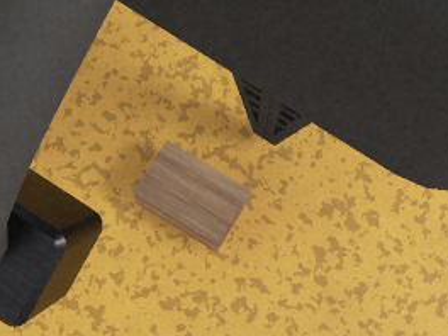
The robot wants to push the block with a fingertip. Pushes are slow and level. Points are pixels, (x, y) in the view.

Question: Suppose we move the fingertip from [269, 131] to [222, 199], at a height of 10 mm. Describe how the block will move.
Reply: It slides, and turns clockwise by about 15° (seen from above).
